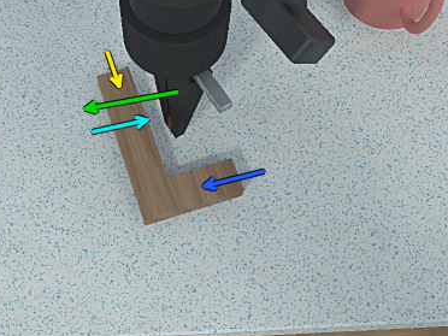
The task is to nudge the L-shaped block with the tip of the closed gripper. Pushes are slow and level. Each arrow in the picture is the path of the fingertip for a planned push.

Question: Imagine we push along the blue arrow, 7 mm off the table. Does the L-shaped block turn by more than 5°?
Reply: Yes
